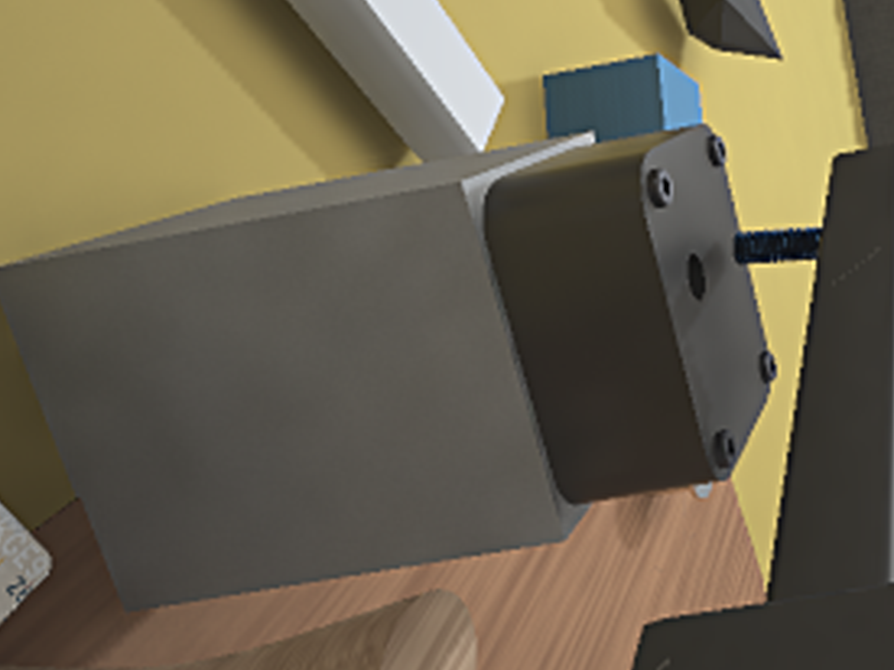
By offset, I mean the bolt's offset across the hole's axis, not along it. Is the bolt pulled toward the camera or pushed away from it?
pushed
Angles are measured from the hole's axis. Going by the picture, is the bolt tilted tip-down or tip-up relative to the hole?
tip-up
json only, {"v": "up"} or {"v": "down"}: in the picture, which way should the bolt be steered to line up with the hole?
{"v": "down"}
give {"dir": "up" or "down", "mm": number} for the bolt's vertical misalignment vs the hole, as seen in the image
{"dir": "up", "mm": 3.4}
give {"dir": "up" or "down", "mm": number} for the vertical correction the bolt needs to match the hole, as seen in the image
{"dir": "down", "mm": 3.4}
